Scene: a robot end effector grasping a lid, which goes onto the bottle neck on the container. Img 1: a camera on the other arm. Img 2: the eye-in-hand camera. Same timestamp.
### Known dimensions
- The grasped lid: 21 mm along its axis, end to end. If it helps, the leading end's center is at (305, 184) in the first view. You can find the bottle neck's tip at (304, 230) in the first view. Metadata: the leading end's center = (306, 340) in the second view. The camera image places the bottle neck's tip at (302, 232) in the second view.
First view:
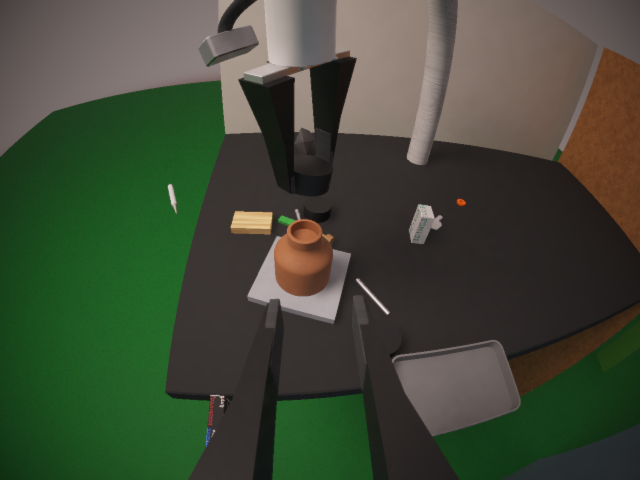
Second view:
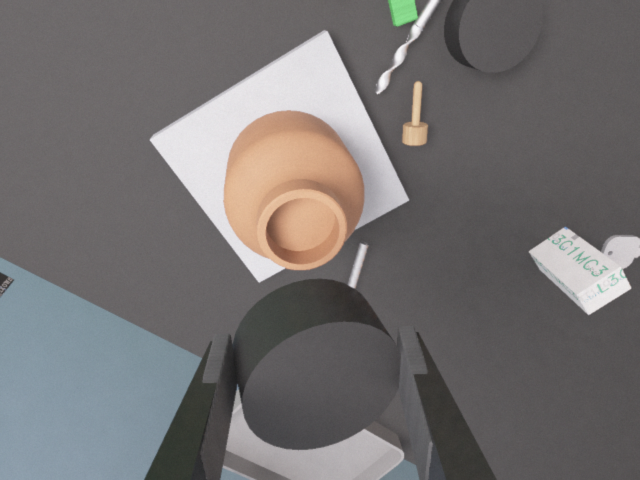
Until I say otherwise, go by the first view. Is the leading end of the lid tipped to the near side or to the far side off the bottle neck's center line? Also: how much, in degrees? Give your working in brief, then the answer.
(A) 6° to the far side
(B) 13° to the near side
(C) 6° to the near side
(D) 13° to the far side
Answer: Leading end at (305, 184)
20 mm back along its center line: (308, 165)
If it were straight, that would be at (306, 166)
The difference has a component of 1.2 px to the far side
At about 0.56 px/mm, that's 1.2 / 0.56 = 2.1 mm
Its tail end leans asin(2.1 / 20) = 6° that way, so its leading end points to the near side
Answer: C
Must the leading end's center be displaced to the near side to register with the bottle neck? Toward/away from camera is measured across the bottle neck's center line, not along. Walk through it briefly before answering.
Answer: The first view: leading end at (305, 184), bottle neck at (304, 230)
The second view: leading end at (306, 340), bottle neck at (302, 232)
Let g be the gap along the axis, d the offset away from the first view's camera, and s the offset to the right in the first view
s ≈ -1.9 mm
In the first view it looks 44.3 mm out along the axis: 0.72 g + 0.69 d = 44.3
In the second view it looks 33.0 mm out along the axis: 0.46 g - 0.47 d + 0.75 s = 33.0
Solving: g = 68.0 mm, d = -6.7 mm
Answer: no
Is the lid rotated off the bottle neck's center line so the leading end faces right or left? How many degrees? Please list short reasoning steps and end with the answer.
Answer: Leading end at (305, 184)
20 mm back along its center line: (308, 165)
If it were straight, that would be at (306, 166)
The difference has a component of 2.2 px right
At about 1.09 px/mm, that's 2.2 / 1.09 = 2.0 mm
Its tail end leans asin(2.0 / 20) = 6° that way, so its leading end points left
Answer: 6° left
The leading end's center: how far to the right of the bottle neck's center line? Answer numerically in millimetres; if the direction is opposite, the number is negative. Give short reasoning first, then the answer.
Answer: Leading end at (305, 184), bottle neck at (304, 230)
Gap along the axis ≈ 67.7 mm
Pushed straight on, it lands at (302, 234)
Its miss has a component of 1.7 px left
Scale that way ≈ 0.9 px/mm
Offset = 1.7 / 0.9 = 1.9 mm
Answer: -1.9
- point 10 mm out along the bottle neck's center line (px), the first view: (305, 224)
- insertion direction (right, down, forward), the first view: [-0.08, 0.70, 0.71]
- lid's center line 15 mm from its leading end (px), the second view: (319, 374)
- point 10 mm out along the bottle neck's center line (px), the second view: (305, 243)
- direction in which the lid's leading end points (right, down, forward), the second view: [-0.28, -0.45, 0.85]
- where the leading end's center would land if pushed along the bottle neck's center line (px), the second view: (289, 239)
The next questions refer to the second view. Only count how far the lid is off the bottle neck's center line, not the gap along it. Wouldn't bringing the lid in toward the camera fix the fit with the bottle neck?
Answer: Yes
